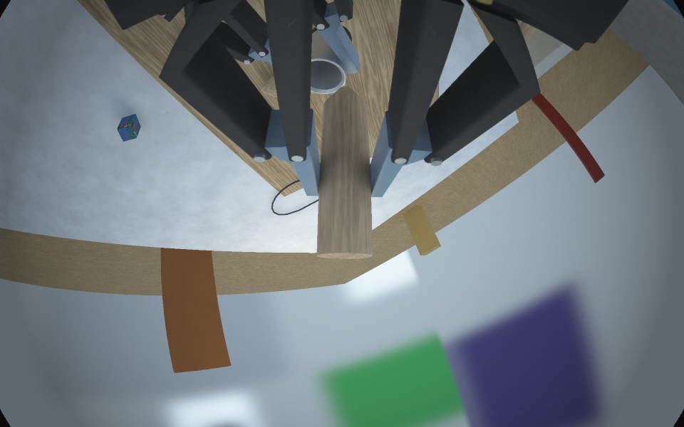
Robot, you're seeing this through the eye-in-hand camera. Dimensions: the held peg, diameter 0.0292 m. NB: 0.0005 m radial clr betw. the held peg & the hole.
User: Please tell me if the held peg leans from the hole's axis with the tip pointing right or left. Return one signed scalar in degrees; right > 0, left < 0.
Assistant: -5
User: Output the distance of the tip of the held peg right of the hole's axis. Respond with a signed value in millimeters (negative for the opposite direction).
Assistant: +18.5
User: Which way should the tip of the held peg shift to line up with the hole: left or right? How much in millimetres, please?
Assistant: left, 18.5 mm
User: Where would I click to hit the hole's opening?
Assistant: (321, 77)
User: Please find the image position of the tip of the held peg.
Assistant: (345, 89)
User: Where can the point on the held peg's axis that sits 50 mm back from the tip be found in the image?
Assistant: (345, 147)
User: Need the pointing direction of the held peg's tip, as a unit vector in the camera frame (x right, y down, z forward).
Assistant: [0.01, -0.96, 0.28]
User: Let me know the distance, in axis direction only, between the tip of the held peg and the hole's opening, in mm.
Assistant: 9.7 mm
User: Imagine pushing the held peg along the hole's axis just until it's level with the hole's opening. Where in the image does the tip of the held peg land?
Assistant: (346, 80)
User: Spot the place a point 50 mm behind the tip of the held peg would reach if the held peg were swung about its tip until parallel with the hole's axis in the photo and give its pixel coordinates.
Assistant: (337, 147)
